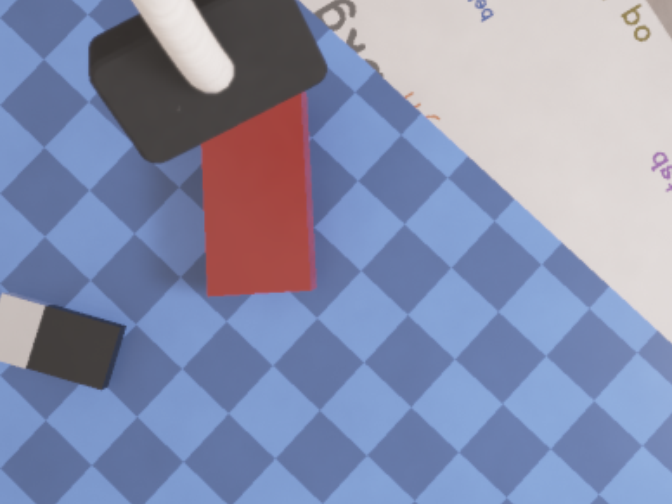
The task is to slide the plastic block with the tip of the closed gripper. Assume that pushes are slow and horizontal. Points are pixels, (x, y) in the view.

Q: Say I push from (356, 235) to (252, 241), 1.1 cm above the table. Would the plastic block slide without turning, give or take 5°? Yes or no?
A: No
